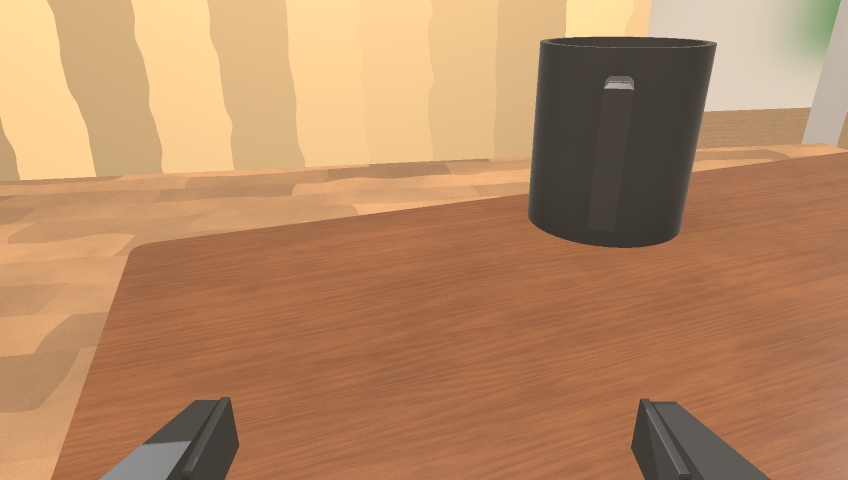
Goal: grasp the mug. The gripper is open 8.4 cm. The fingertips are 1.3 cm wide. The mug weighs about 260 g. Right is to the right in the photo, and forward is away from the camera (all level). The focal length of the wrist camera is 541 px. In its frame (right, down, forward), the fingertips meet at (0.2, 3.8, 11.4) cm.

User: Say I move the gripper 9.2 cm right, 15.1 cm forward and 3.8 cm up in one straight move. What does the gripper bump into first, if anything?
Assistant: Nothing

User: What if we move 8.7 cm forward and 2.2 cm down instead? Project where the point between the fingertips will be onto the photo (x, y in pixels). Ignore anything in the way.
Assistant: (430, 302)

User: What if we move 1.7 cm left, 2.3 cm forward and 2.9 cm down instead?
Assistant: (371, 444)
